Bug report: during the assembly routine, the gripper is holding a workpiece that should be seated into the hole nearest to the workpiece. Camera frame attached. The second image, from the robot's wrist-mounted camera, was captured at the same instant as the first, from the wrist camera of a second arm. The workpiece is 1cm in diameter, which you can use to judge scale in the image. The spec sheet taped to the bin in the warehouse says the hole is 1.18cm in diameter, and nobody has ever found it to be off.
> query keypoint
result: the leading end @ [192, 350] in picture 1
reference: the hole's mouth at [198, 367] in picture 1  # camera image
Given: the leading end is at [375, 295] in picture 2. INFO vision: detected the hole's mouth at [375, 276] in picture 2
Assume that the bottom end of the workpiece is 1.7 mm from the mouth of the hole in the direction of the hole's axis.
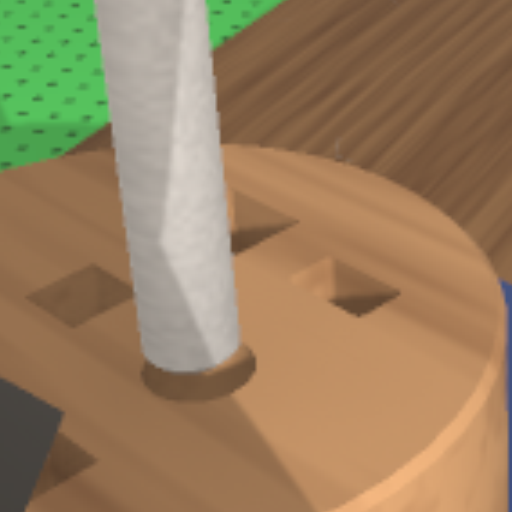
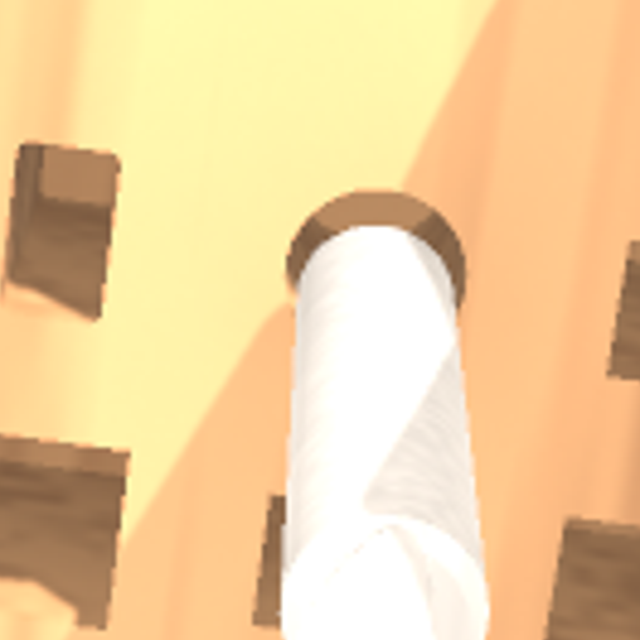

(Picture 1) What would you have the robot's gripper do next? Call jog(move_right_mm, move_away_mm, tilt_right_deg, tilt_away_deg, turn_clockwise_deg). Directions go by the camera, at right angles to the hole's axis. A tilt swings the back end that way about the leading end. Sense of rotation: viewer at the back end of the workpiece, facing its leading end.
jog(0.5, -0.6, 0, 0, 0)
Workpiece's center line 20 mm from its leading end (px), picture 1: [171, 178]
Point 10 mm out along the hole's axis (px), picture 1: [189, 284]
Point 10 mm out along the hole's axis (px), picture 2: [377, 324]
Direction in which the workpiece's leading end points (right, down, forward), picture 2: [0.01, -0.22, 0.98]
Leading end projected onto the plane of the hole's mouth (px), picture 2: [374, 287]
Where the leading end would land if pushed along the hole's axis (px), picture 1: [193, 364]
